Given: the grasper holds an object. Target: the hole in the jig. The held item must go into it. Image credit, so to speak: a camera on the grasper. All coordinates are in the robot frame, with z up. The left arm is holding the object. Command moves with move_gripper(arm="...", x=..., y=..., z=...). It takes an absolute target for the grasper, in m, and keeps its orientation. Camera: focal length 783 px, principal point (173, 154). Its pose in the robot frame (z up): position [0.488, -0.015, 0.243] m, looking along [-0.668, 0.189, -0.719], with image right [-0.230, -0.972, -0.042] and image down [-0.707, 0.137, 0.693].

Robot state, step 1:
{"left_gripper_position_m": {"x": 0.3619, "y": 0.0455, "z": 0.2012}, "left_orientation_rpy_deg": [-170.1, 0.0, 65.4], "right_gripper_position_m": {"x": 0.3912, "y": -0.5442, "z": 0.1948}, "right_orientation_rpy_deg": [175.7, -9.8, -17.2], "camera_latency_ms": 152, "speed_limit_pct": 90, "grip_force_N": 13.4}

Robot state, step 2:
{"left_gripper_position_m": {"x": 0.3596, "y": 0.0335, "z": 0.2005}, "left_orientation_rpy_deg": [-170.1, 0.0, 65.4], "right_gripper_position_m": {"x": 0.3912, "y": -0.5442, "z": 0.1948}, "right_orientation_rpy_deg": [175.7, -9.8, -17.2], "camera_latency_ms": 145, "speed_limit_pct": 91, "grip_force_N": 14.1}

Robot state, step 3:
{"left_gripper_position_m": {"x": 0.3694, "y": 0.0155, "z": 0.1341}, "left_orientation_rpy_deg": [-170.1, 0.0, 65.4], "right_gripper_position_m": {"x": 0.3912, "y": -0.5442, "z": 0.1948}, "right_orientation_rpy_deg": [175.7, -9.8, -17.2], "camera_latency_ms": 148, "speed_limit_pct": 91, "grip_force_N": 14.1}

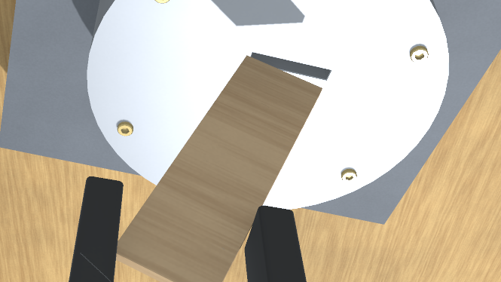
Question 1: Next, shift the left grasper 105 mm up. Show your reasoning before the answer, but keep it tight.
Now at {"x": 0.3694, "y": 0.0155, "z": 0.1341}
Move by {"x": 0.0000, "y": 0.0000, "z": 0.1050}
x: 0.3694 + 0.0000 = 0.3694
y: 0.0155 + 0.0000 = 0.0155
z: 0.1341 + 0.1050 = 0.2391
So: move_gripper(arm="left", x=0.3694, y=0.0155, z=0.2391)
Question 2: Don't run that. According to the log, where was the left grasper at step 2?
{"x": 0.3596, "y": 0.0335, "z": 0.2005}
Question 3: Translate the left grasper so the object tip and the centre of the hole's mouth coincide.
move_gripper(arm="left", x=0.3623, y=0.0139, z=0.1221)
